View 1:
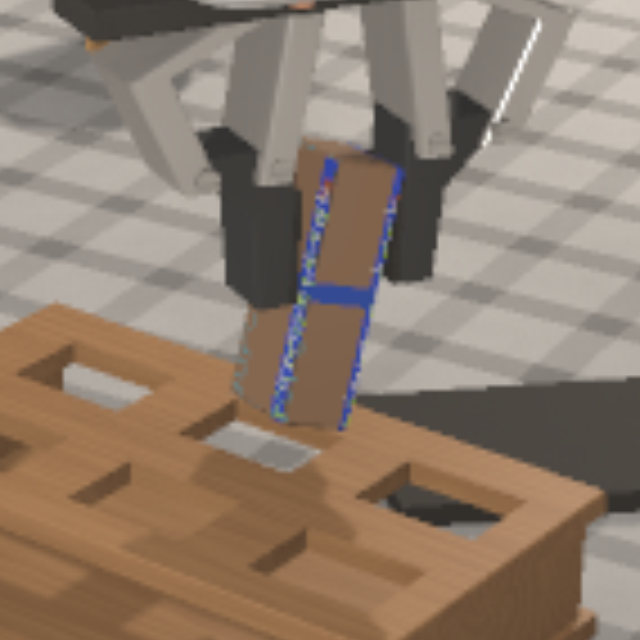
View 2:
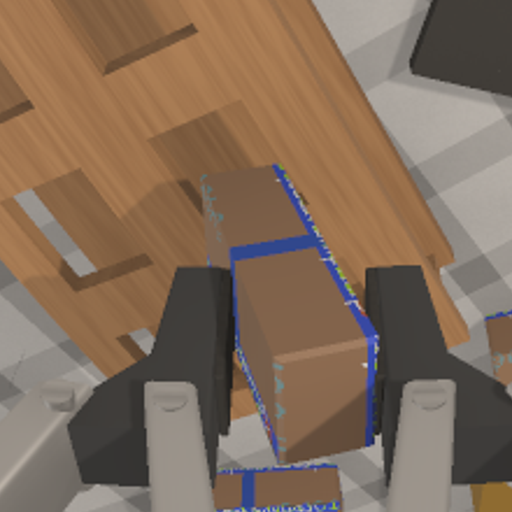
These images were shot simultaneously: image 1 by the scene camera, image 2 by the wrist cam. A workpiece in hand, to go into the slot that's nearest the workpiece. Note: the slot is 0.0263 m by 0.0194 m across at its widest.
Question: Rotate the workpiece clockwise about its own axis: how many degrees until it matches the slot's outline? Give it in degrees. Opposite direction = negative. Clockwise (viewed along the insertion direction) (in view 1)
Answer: -27

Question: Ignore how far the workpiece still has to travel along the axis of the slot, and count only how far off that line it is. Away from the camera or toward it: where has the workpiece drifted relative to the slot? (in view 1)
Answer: Toward it

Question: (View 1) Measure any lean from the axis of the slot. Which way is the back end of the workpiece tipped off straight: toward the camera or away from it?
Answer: The back end is tipped away from the camera.

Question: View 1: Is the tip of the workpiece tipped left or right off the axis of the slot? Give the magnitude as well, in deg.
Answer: 10° left
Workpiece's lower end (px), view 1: (287, 412)
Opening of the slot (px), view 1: (261, 435)
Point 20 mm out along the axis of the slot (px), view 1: (264, 340)
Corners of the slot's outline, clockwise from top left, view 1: (177, 433), (236, 398), (346, 437), (288, 473)
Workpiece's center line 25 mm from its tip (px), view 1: (315, 285)
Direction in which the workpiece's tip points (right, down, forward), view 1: [-0.21, 0.97, 0.10]
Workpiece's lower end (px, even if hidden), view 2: (242, 218)
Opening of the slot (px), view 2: (229, 173)
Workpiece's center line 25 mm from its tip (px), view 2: (278, 298)
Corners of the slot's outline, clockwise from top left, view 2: (146, 139), (240, 98), (309, 204), (219, 239)
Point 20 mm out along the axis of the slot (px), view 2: (222, 244)
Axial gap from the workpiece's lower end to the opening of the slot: 6.7 mm
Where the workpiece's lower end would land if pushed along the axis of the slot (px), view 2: (244, 195)
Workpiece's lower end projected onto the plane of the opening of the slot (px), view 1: (286, 444)
